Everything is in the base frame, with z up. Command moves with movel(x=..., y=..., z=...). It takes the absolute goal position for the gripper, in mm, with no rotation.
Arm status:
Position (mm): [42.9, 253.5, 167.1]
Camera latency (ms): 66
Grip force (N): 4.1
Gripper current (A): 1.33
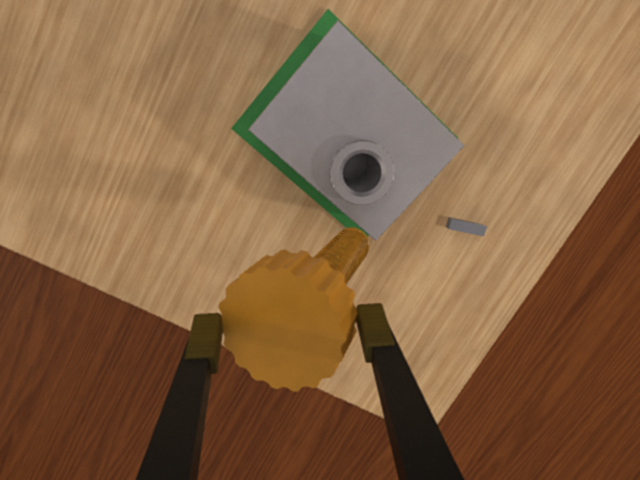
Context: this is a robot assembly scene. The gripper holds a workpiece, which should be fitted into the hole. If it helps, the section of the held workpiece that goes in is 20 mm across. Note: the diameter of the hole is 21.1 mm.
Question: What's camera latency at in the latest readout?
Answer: 66 ms

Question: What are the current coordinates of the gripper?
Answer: [42.9, 253.5, 167.1]
